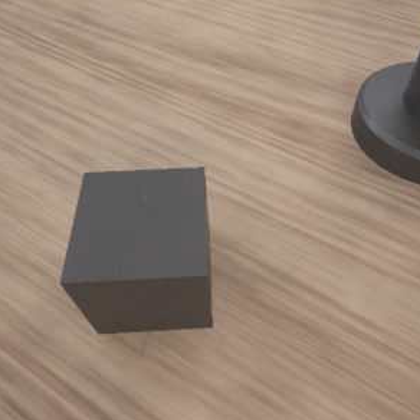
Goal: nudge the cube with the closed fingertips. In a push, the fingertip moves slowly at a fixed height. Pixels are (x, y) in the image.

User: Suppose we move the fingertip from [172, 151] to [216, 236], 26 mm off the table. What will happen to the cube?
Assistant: It slides, and turns clockwise by about 40° (seen from above).

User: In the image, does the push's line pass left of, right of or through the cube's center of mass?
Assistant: Right of it

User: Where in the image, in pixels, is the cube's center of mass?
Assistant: [150, 252]

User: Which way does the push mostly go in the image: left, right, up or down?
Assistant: down
